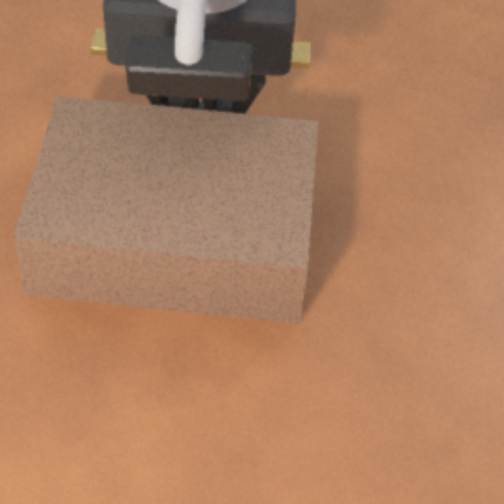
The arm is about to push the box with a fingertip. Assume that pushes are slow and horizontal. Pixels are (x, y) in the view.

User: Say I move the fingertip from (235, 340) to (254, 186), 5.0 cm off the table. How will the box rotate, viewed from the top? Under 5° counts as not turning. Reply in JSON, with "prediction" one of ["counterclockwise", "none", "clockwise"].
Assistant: {"prediction": "counterclockwise"}
